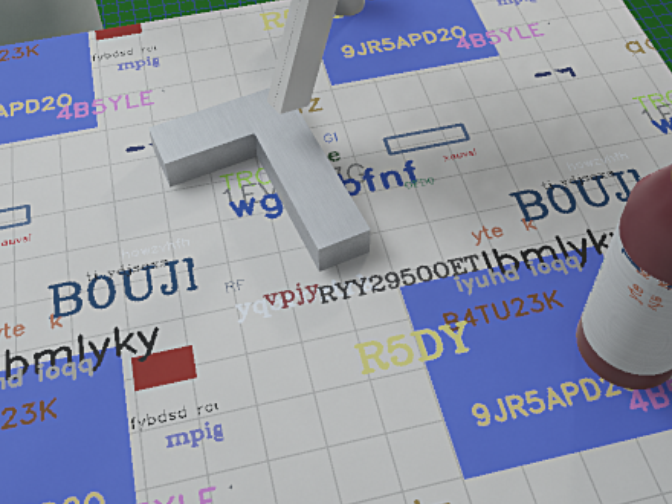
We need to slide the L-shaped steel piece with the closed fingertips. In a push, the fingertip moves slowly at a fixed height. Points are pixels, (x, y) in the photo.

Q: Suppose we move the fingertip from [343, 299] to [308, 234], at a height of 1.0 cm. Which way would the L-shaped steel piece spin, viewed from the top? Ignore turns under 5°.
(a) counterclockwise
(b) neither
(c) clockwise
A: b

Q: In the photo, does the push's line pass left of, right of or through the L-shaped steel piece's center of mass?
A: Through it
